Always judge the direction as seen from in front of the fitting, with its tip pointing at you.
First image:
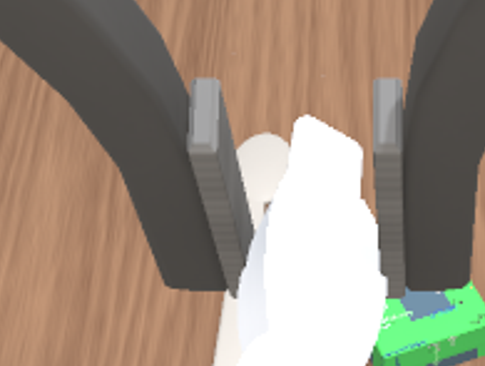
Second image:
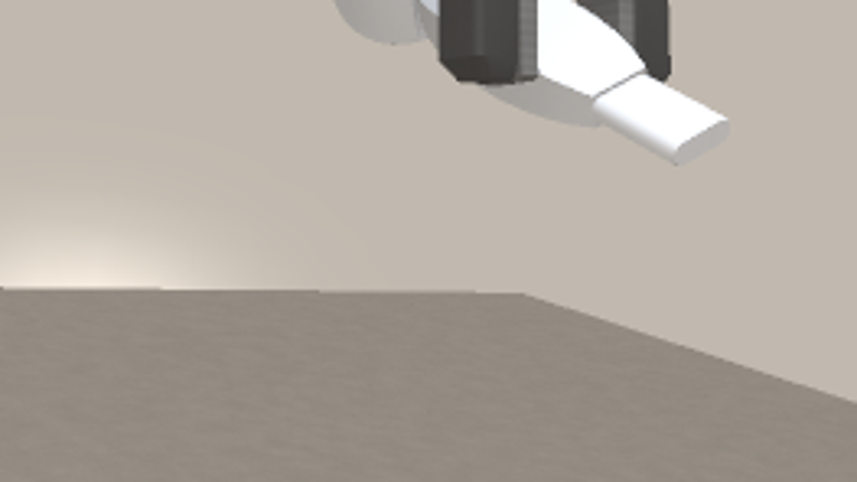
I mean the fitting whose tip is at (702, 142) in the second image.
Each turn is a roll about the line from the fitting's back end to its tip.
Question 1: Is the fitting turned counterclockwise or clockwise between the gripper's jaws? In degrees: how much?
counterclockwise, 30°
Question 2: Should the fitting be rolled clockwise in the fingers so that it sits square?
yes
